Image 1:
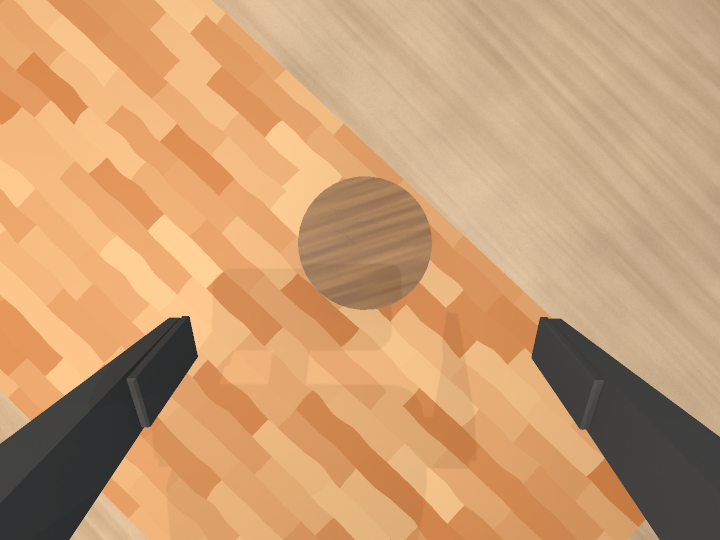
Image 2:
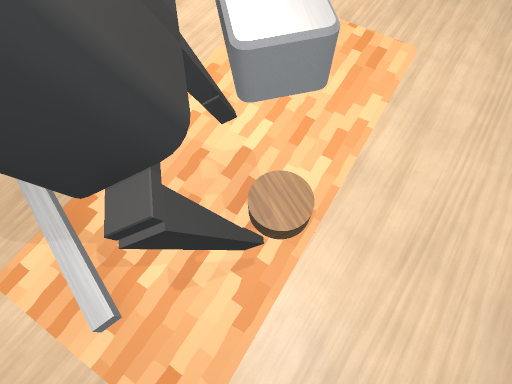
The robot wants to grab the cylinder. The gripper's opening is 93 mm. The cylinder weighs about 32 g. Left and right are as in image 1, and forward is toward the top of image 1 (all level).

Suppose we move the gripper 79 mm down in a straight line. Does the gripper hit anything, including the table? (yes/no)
yes
